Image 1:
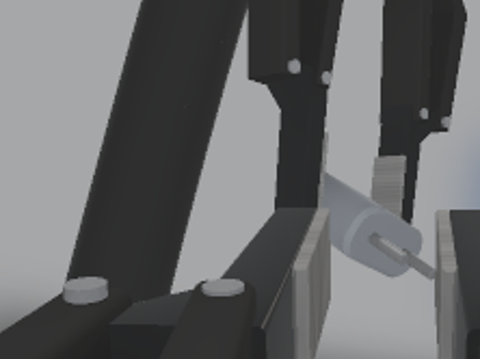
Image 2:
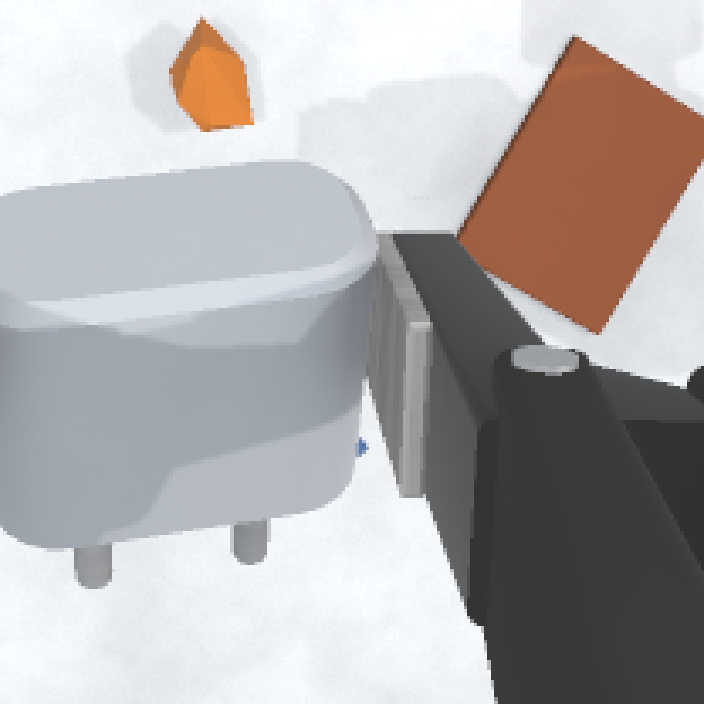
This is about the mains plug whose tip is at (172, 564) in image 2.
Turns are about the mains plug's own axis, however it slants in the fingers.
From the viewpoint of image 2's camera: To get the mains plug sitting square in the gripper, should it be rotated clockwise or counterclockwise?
clockwise
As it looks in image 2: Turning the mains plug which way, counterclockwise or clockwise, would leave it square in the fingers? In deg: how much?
clockwise, 11.6°
